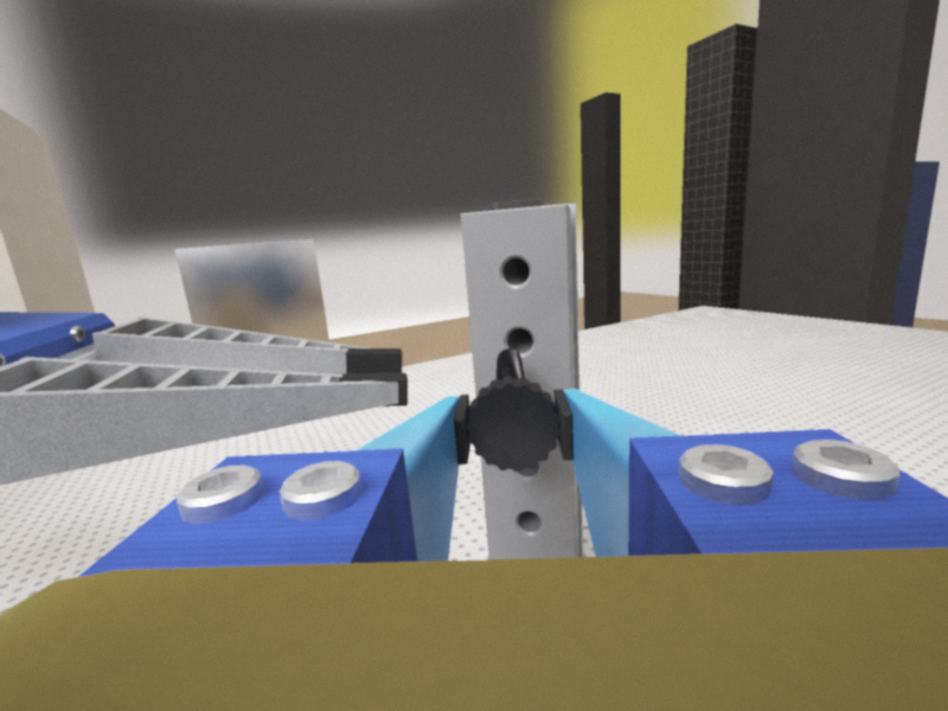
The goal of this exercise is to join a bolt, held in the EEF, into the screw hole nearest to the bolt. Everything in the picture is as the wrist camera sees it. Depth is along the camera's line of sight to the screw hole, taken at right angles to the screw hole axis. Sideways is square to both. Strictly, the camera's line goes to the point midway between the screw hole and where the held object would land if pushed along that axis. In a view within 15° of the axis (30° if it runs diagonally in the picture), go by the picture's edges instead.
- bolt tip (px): (509, 360)
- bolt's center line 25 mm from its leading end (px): (510, 385)
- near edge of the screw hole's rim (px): (526, 330)
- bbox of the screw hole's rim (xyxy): [506, 329, 532, 354]
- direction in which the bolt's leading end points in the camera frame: [0.06, -0.25, 0.97]
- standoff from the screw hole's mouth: 10.6 mm
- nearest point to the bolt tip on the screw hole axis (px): (514, 349)
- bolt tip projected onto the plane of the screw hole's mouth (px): (514, 351)

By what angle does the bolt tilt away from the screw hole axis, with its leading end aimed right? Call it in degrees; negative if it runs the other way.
-8

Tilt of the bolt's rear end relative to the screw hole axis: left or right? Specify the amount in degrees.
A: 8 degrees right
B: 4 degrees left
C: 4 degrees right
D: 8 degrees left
A

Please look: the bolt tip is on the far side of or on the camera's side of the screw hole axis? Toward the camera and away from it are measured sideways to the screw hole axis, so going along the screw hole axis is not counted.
far side

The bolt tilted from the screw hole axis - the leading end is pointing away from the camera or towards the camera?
away
